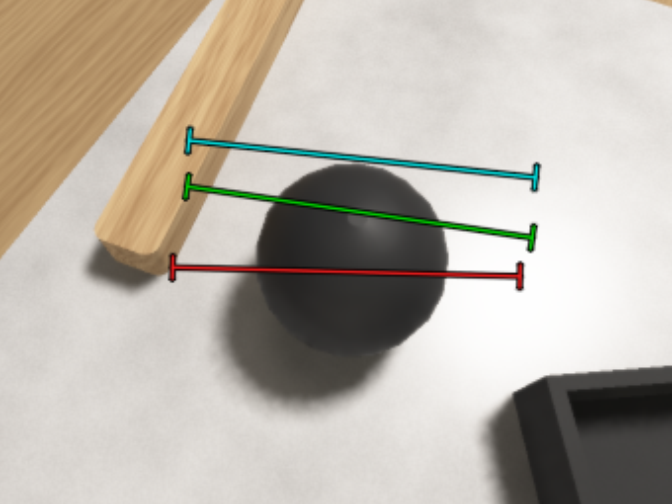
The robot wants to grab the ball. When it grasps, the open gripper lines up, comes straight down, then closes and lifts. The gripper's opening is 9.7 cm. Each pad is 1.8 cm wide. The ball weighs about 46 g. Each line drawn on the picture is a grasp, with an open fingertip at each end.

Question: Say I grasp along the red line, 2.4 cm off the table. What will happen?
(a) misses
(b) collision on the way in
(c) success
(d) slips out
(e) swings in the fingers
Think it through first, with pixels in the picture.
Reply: Open fingertips: [172, 267] and [519, 276]
Way in: clear.
The fingers overlap it by 2.9 cm from their tips.
Width at the pads: 5.2 cm
Once gripped, the pads press on it head-on.
Weight: about 46 g
Center of mass: [350, 258], 0.3 cm horizontally from the middle of where it's gripped
The pads can hold that.
Answer: c
